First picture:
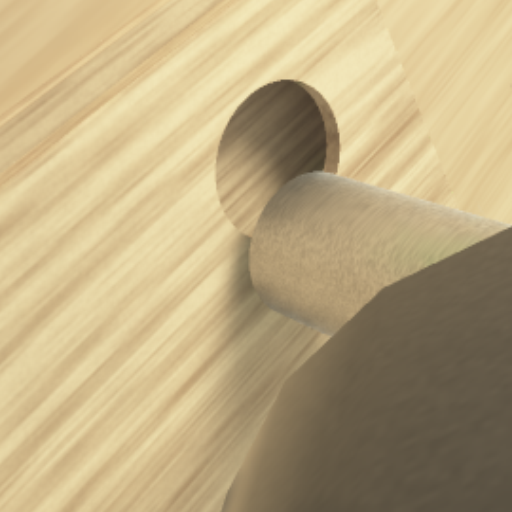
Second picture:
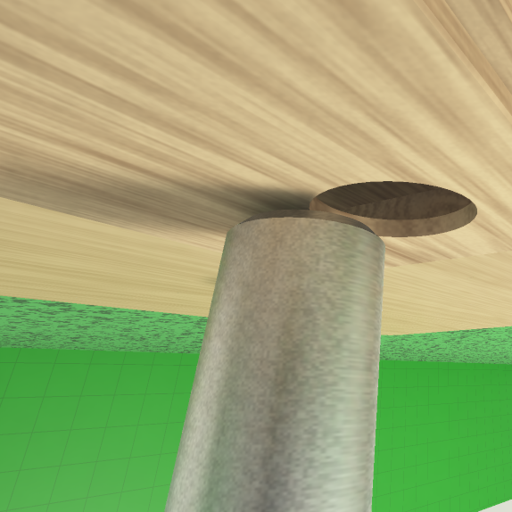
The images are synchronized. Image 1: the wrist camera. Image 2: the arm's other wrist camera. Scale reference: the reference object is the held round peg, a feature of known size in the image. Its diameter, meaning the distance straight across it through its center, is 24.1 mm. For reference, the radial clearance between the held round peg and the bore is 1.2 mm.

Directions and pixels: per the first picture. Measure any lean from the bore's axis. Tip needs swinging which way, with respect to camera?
Toward the camera.
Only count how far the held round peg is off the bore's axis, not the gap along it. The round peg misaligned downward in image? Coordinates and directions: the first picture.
Yes
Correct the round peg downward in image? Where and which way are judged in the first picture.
No
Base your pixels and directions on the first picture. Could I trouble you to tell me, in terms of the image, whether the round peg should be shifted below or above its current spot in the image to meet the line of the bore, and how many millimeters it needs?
Above, 11.6 mm
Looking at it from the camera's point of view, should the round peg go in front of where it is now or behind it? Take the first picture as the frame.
front
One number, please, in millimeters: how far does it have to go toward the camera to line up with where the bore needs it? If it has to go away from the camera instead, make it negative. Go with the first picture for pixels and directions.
+7.1 mm
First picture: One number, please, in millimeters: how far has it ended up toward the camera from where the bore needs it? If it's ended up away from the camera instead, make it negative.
-7.1 mm
